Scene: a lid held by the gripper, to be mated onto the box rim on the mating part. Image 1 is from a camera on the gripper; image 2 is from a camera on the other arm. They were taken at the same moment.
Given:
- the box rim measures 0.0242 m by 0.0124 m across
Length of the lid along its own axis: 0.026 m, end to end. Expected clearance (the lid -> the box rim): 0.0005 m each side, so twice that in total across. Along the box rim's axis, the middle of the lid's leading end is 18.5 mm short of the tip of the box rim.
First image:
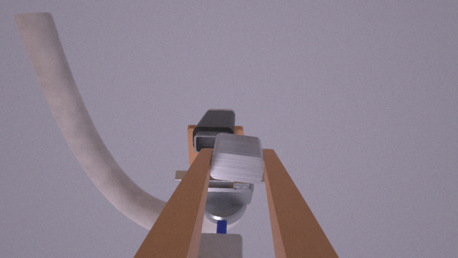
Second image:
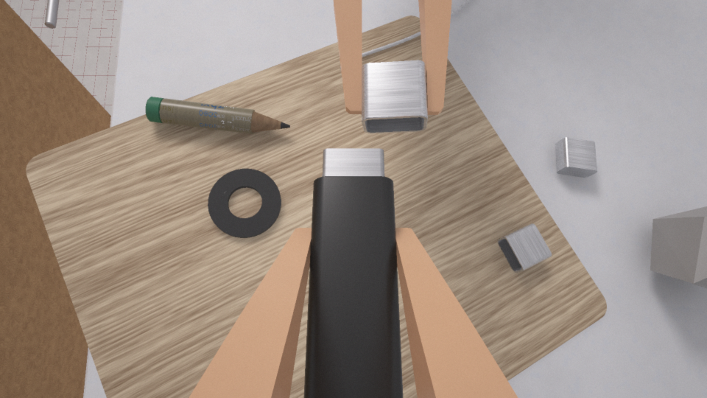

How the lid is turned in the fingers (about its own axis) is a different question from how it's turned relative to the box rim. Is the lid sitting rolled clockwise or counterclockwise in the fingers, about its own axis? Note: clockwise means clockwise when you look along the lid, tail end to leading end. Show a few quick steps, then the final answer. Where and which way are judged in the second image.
Across its leading end, its midline runs from (362, 126) to (427, 123)
Square in the fingers, that would run from (362, 125) to (426, 125)
So it's rolled about 7° clockwise
=> clockwise

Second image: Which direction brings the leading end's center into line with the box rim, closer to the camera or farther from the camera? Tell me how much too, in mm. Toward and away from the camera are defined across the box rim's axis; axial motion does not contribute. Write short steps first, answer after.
The second image: leading end at (394, 125), box rim at (353, 156)
The first image: leading end at (237, 146), box rim at (211, 144)
Let g be the gap along the axis, d the offset away from the second image's camera, and s the offset to the right in the second image
s ≈ 17.7 mm
In the second image it looks 13.6 mm out along the axis: 0.86 g - 0.51 d + 0.03 s = 13.6
In the first image it looks -4.1 mm out along the axis: 0.3 g - 0.92 d - 0.25 s = -4.1
Solving: g = 18.6 mm, d = 5.7 mm
=> 5.7 mm closer

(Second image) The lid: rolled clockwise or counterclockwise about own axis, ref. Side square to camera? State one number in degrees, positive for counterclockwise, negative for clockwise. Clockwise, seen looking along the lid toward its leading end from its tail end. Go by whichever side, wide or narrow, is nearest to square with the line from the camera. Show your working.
Across its leading end, its midline runs from (362, 126) to (427, 123)
Square to the camera, that would run from (362, 126) to (427, 123)
So it's rolled about 0°
=> 0

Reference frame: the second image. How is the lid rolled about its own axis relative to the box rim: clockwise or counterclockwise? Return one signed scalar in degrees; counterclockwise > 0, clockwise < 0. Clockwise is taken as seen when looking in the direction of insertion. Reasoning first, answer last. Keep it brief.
Across its leading end, its midline runs from (362, 126) to (427, 123)
Matched to the box rim, that would run from (362, 125) to (426, 125)
So it's rolled about 6° clockwise
=> -6

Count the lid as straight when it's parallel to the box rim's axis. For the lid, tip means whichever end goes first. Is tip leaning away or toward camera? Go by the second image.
away

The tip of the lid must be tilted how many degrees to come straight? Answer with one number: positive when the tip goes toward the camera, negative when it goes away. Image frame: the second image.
+10°
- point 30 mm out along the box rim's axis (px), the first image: (206, 158)
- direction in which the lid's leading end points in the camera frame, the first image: [0.03, -0.39, 0.92]
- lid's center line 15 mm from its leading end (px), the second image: (393, 94)
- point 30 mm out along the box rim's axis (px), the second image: (353, 97)
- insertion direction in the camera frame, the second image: [0.00, 0.91, -0.42]
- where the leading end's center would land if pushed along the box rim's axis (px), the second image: (396, 162)
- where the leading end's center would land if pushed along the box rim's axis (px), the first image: (237, 138)

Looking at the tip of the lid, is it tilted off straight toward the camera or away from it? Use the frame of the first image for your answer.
Toward

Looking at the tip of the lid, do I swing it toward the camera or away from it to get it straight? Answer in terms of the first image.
Away
